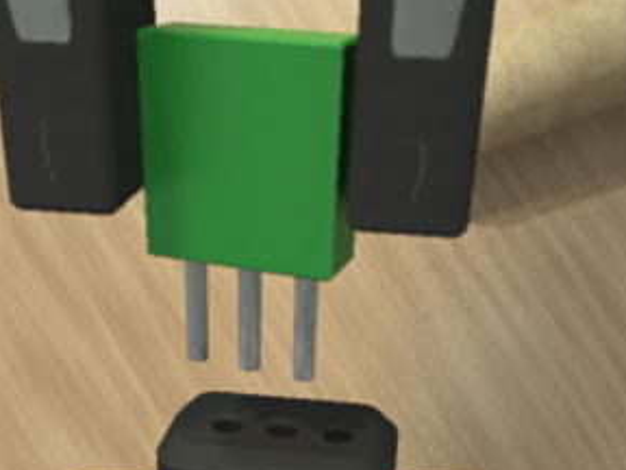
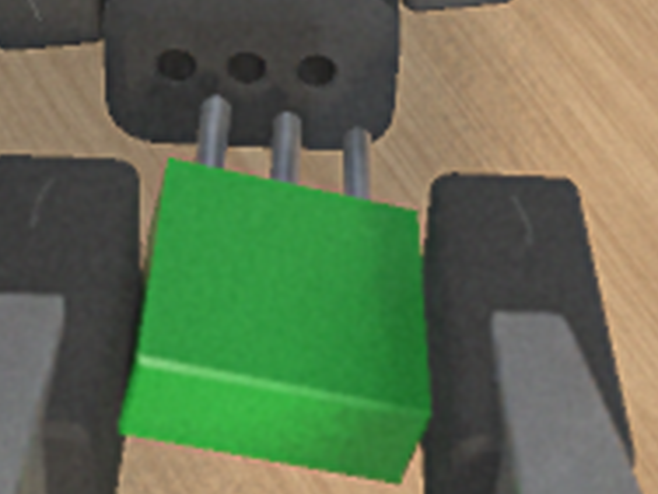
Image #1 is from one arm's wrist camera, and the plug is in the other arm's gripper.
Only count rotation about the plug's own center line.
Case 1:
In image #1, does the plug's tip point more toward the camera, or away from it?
Away
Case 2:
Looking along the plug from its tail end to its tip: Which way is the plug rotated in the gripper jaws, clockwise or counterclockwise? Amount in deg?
Clockwise, 12°
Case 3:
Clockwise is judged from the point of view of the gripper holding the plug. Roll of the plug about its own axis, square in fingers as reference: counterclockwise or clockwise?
Clockwise
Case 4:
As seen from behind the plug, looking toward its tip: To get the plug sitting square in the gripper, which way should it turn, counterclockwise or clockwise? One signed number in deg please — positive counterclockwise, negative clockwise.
+12
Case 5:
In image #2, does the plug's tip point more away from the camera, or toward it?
Away
